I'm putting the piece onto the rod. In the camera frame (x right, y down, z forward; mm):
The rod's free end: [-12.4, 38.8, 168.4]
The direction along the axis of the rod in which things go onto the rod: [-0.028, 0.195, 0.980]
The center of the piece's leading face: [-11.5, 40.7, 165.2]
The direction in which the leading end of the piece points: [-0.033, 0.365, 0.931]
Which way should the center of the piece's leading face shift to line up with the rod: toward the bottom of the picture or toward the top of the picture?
Up
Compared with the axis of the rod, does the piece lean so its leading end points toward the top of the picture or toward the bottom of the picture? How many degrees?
Down, 10°
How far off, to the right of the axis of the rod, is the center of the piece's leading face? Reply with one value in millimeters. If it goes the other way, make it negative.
0.8
